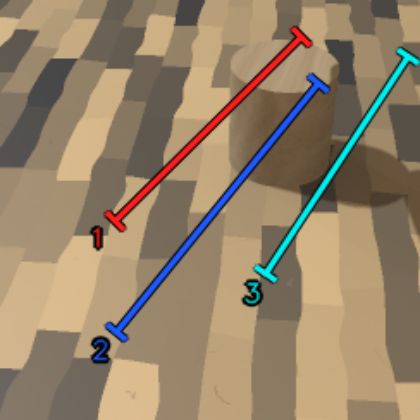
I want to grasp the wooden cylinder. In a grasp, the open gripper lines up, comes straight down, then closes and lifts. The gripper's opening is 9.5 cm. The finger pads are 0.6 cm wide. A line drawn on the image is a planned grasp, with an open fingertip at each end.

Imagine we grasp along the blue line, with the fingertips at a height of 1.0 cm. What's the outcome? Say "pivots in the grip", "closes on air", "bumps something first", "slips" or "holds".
holds
